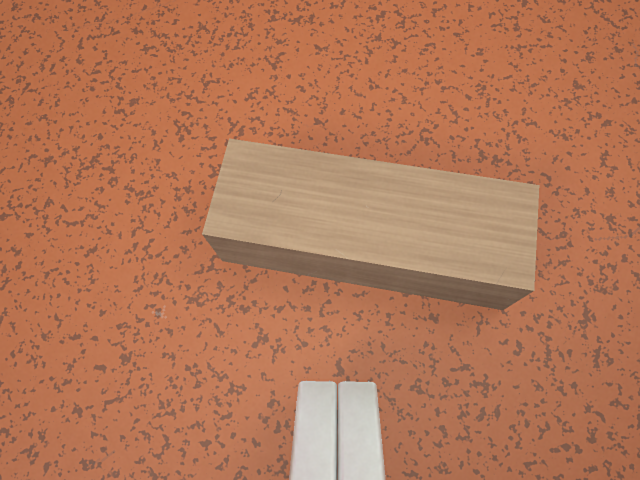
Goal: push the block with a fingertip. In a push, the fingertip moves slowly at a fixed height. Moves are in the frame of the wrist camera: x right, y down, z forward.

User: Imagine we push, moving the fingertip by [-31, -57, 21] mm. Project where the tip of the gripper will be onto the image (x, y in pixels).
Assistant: [229, 190]

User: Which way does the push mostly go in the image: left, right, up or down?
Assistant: up

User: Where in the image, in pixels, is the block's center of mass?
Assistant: [368, 226]

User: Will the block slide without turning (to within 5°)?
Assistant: No.
